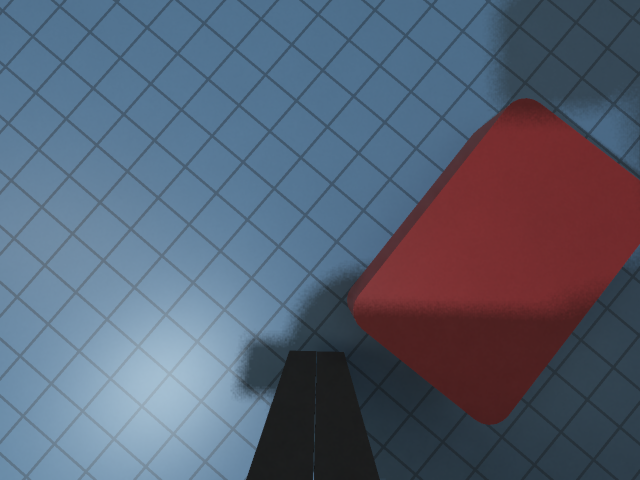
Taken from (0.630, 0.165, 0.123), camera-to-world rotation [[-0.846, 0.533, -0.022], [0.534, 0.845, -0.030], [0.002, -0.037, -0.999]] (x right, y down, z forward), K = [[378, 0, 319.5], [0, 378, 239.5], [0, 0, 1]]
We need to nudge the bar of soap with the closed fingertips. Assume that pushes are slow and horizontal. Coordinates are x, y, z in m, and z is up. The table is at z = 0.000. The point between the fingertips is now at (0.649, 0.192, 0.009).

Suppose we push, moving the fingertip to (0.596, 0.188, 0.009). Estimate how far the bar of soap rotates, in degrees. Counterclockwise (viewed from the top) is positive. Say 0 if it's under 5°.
-8
